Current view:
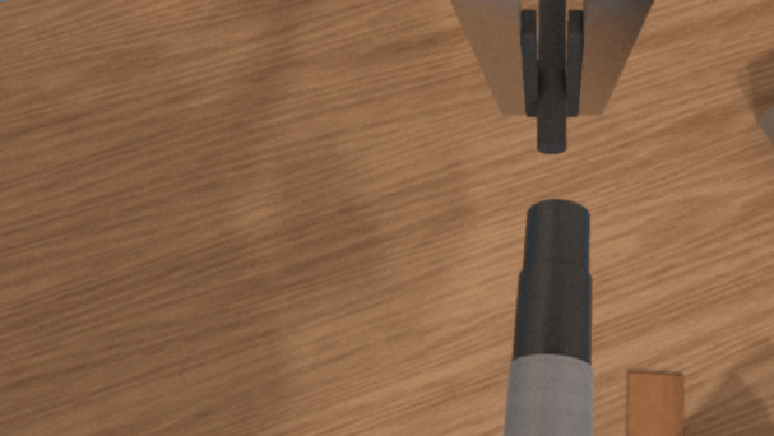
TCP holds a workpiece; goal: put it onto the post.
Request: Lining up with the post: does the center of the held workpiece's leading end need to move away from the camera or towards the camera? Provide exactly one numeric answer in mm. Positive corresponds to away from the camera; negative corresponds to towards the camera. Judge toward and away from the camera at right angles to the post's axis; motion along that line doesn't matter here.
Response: 0.1

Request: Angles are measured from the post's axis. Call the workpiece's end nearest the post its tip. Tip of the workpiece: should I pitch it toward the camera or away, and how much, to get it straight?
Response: Toward, 12°

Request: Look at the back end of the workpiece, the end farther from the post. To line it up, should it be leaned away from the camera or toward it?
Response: Away

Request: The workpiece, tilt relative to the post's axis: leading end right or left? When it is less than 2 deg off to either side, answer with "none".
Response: right

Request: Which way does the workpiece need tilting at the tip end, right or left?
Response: Left

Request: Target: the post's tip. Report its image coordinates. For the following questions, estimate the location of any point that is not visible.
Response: (551, 148)

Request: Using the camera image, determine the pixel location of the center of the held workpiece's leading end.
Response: (558, 214)

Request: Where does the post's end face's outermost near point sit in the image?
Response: (551, 143)

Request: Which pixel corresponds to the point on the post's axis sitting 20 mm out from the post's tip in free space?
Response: (551, 267)

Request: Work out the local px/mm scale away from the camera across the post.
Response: 2.2

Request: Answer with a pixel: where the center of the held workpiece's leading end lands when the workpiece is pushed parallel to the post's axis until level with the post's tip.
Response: (558, 148)
